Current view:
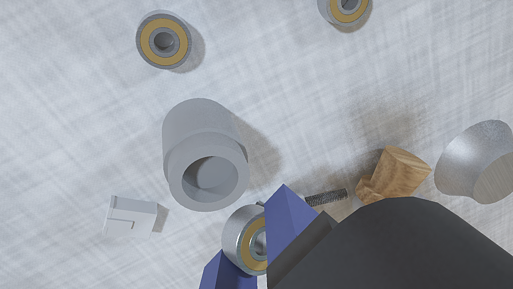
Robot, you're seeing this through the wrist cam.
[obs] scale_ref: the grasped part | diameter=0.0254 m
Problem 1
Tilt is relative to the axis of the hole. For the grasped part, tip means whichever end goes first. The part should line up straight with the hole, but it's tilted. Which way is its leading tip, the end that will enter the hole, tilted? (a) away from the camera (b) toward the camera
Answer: a

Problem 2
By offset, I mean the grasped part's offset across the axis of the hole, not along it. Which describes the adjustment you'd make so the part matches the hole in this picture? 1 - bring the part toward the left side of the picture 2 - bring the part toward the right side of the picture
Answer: 1

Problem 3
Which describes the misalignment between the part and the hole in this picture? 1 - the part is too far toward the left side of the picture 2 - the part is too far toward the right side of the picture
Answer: 2

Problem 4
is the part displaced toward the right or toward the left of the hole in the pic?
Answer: toward the right

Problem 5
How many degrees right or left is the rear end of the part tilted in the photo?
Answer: 23° right.

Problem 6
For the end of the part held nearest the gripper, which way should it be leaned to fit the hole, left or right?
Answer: left

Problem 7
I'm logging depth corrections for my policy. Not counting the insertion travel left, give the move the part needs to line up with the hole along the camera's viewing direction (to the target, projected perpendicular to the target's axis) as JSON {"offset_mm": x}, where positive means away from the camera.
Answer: {"offset_mm": -12.2}
